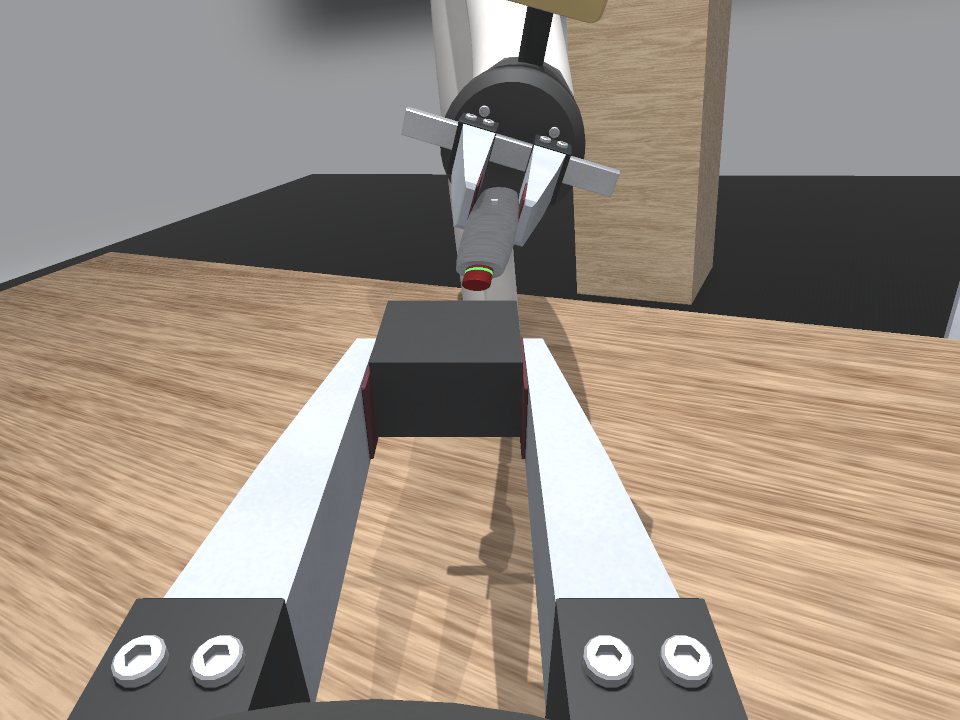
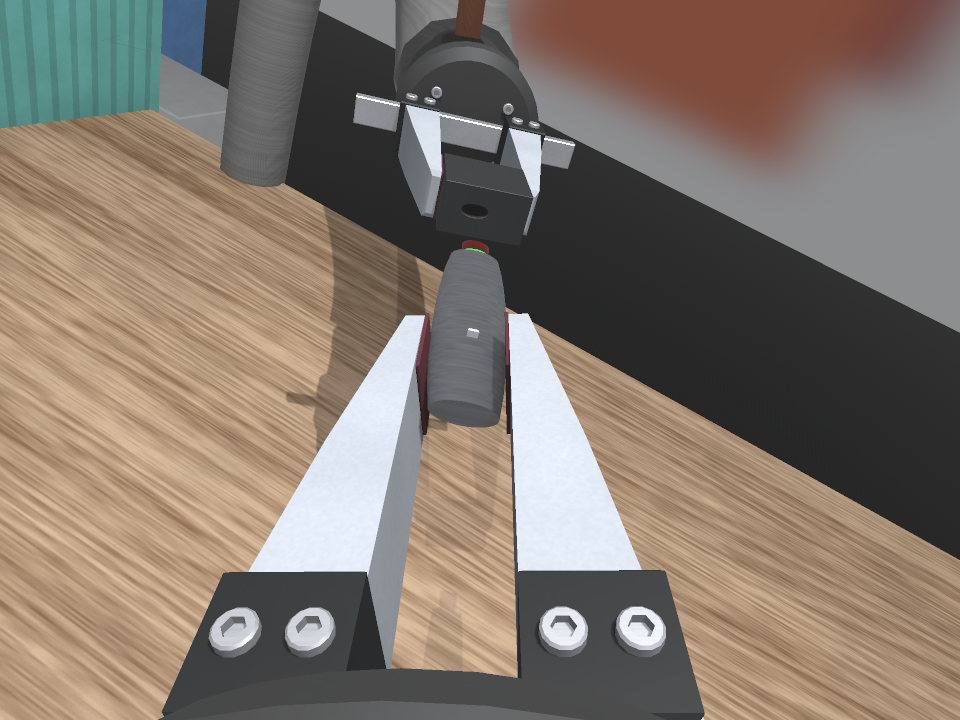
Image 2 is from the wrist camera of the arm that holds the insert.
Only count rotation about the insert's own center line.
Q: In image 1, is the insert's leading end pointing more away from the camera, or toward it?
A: toward
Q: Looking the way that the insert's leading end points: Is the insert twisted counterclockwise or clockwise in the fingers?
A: clockwise
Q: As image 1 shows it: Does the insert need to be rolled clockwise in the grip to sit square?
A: yes
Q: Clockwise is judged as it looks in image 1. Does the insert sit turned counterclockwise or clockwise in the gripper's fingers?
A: counterclockwise
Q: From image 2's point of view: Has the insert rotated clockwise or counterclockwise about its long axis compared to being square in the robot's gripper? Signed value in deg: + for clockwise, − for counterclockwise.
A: 15
